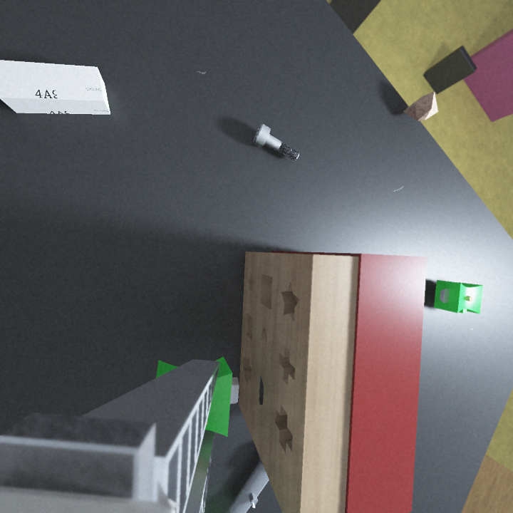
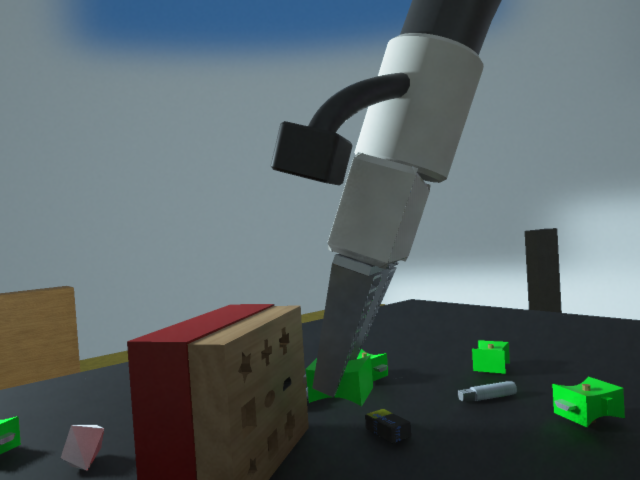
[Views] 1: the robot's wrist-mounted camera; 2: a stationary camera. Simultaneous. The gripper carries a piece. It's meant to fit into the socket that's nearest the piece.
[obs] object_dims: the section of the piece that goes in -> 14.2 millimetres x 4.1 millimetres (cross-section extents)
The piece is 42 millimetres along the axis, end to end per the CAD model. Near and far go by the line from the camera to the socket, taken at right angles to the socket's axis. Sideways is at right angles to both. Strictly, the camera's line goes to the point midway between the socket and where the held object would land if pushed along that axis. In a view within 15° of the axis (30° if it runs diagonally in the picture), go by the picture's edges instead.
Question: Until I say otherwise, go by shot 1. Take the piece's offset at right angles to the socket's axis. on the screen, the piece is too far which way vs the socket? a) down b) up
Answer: b
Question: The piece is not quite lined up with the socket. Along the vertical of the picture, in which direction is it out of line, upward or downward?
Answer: Upward
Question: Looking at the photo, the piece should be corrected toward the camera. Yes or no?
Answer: No
